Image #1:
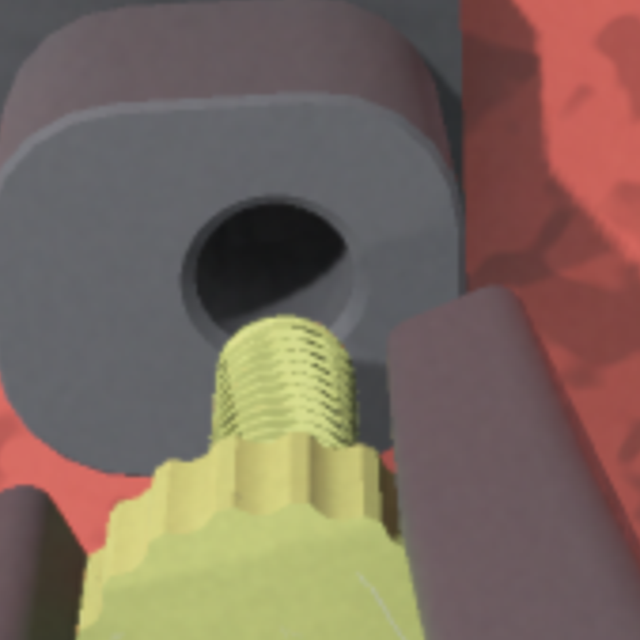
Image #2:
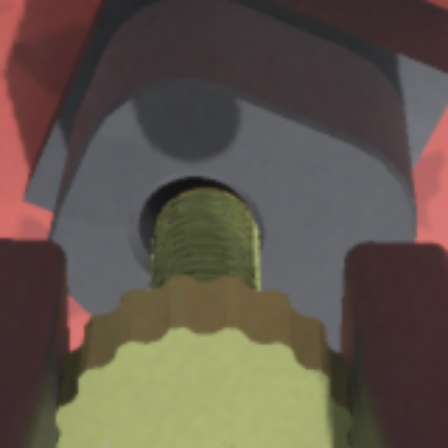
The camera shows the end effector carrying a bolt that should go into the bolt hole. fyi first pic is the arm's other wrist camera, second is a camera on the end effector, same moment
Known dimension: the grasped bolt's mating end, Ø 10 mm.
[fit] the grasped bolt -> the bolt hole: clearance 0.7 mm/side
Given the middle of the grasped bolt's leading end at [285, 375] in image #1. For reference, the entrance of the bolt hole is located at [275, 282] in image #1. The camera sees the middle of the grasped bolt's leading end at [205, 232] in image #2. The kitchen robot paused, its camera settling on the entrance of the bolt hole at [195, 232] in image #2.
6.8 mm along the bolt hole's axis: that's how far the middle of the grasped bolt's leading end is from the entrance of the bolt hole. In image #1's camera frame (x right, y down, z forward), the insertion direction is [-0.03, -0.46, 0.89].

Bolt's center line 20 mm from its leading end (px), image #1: [284, 527]
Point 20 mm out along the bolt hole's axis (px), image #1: [281, 411]
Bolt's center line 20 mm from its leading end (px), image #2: [204, 344]
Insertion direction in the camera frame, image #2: [0.03, -0.50, 0.87]
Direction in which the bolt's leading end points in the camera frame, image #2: [0.00, -0.49, 0.87]
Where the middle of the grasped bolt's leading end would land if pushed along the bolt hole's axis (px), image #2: [208, 198]
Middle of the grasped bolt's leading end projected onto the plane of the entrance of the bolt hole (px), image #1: [283, 333]

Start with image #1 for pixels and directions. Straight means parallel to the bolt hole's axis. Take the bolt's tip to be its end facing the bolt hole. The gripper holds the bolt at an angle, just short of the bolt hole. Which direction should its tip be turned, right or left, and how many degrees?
Left, 2 degrees

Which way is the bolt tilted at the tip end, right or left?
Right

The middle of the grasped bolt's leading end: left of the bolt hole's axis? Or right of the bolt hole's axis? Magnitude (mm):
0.4 mm right

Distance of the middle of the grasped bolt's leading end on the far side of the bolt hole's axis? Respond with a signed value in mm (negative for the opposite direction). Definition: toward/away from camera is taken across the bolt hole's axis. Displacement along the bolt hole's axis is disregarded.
4.1

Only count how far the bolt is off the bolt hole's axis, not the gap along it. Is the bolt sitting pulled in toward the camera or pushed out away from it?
Pushed out away from the camera, 4.1 mm.

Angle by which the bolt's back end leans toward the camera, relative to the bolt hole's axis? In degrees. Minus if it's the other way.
-2

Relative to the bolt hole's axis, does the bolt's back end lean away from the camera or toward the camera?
Away
